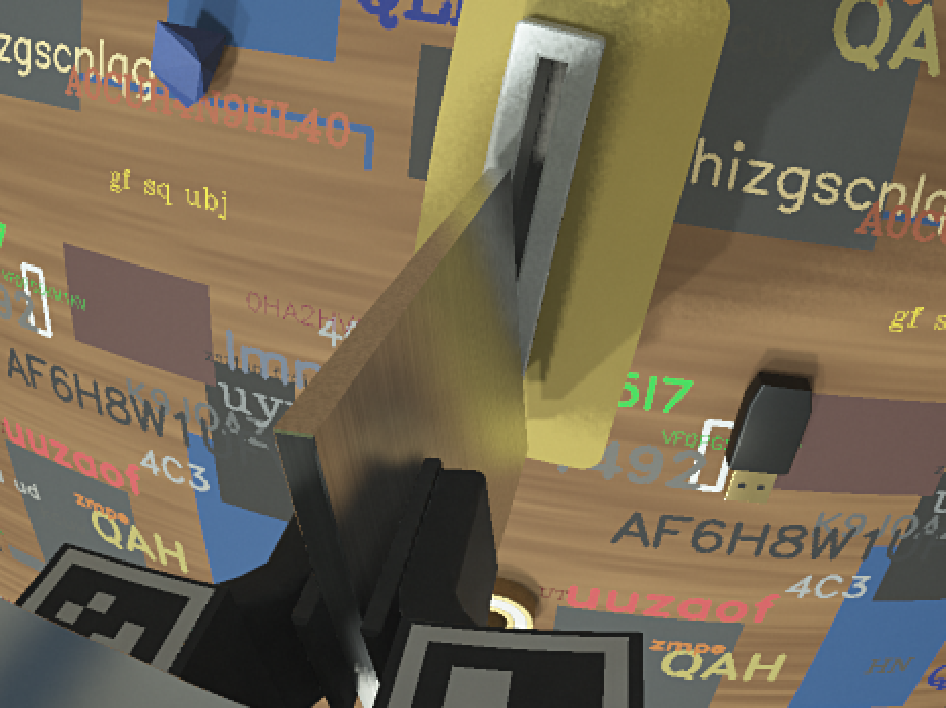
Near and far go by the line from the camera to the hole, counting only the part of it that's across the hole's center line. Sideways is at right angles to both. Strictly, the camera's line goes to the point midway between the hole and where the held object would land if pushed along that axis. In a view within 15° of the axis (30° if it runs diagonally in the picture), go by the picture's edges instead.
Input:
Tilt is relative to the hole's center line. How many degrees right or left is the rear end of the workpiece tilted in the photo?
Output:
2.7° left.
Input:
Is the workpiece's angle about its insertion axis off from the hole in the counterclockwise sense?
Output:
Yes.
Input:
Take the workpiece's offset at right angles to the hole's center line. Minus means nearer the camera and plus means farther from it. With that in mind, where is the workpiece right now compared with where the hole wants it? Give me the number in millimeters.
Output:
+16 mm
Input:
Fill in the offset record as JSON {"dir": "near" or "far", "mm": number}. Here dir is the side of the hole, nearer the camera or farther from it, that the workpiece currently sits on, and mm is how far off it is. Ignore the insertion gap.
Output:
{"dir": "far", "mm": 16}
